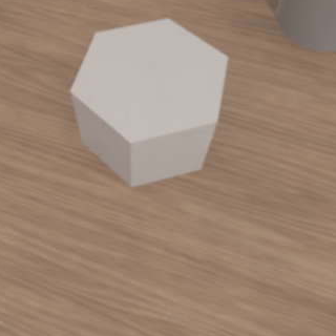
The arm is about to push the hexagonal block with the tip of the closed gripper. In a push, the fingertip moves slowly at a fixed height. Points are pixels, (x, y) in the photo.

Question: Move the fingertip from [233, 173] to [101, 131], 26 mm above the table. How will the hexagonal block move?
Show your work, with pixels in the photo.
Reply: In the photo, it goes mostly left.
The center of mass is at [149, 102]. Projected to the push's height, it's at [150, 98].
The push's line passes below the center of mass.
Pushing left, below the center of mass, turns it clockwise.
Answer: It slides, and turns clockwise by about 50° (seen from above).
